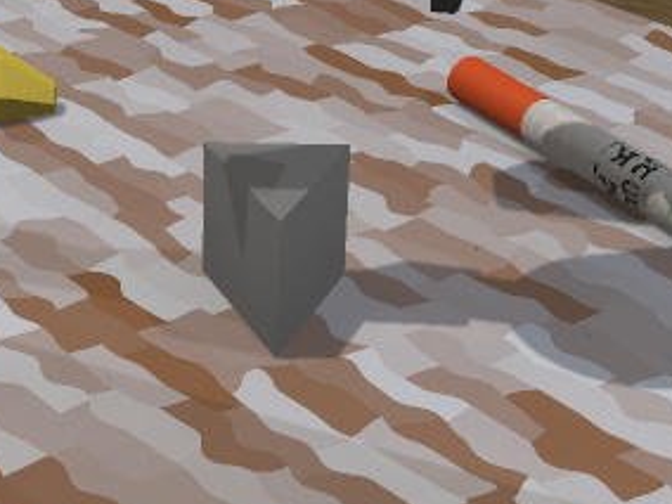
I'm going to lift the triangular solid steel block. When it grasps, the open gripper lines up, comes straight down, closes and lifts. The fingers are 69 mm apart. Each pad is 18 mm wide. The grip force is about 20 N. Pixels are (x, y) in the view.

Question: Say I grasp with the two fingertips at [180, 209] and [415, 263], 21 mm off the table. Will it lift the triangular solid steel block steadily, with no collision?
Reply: Yes.
